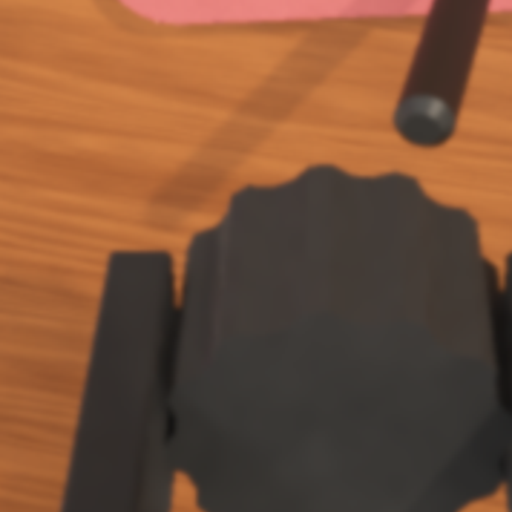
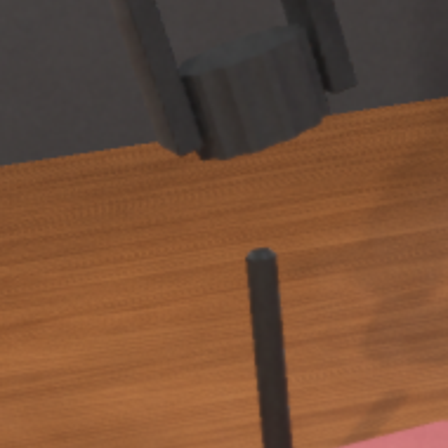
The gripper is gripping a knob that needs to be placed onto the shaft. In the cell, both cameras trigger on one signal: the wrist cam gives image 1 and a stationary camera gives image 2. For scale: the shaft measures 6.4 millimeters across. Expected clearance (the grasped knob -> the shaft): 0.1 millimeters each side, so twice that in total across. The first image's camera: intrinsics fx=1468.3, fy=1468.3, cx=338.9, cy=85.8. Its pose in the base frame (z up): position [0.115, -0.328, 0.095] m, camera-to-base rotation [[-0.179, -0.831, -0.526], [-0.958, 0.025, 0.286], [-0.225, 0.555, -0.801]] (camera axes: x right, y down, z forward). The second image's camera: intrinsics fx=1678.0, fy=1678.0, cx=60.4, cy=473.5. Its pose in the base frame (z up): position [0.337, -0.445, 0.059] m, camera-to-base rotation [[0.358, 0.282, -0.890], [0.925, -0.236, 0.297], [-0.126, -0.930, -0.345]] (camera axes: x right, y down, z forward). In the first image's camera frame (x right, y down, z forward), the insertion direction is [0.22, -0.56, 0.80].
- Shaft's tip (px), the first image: (421, 129)
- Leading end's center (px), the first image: (340, 288)
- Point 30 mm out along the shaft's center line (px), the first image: (357, 337)
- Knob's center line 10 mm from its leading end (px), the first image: (340, 372)
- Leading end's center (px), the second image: (263, 133)
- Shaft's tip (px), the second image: (260, 250)
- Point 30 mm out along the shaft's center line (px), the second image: (247, 102)
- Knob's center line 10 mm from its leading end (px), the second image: (248, 86)
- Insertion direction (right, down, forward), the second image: [0.13, 0.93, 0.34]
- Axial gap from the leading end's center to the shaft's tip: 23.2 mm
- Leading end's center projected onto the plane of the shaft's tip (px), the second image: (273, 246)
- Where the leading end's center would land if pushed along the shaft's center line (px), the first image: (391, 134)

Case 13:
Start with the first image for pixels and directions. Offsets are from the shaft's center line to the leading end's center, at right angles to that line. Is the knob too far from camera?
Yes

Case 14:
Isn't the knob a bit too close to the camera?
No

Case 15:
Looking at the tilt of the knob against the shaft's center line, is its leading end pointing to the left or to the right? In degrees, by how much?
Left, 13 deg

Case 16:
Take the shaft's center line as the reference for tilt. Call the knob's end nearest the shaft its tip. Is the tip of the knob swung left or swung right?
It's swung left.
